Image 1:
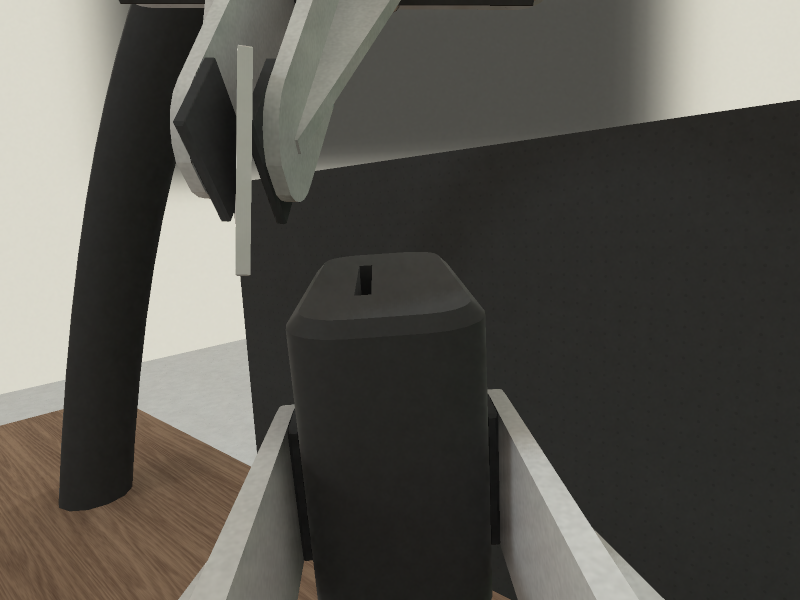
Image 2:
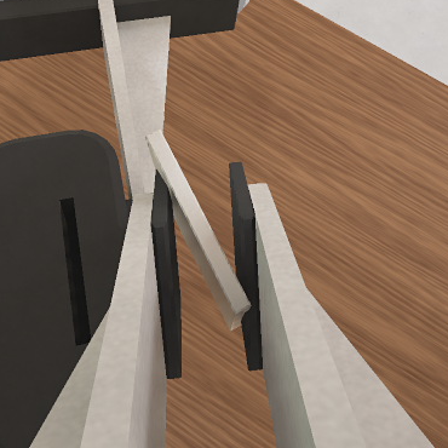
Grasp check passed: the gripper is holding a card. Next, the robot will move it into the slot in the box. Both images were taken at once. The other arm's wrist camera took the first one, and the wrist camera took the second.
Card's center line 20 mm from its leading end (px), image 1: (243, 146)
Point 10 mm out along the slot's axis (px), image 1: (359, 216)
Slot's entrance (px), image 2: (74, 267)
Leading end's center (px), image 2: (201, 259)
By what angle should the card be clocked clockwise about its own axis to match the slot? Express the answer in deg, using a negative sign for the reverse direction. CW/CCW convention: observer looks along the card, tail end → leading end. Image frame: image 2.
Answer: 15
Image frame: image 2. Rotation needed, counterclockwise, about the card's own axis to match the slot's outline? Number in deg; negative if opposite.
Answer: -15
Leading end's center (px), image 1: (241, 269)
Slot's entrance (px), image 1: (364, 278)
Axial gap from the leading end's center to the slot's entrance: 2 mm
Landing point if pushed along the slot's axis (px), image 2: (200, 263)
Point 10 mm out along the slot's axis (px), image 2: (67, 248)
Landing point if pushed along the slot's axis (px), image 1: (243, 282)
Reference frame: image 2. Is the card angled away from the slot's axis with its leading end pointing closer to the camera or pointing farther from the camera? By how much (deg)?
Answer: 7 degrees farther
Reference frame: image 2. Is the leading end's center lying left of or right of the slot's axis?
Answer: Right
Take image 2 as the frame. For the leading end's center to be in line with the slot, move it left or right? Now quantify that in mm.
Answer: 21 mm left
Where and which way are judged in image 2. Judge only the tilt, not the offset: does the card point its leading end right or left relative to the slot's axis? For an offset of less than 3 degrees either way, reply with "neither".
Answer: Right
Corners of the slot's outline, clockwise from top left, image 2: (59, 199), (73, 197), (91, 342), (75, 345)
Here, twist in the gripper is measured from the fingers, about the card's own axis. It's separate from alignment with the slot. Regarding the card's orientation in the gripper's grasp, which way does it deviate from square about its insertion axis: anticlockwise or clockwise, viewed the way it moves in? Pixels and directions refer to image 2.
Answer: Anticlockwise
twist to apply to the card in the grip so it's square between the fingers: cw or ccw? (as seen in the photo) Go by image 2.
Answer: cw
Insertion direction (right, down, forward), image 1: [0.06, 0.97, 0.24]
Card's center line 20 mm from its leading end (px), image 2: (198, 235)
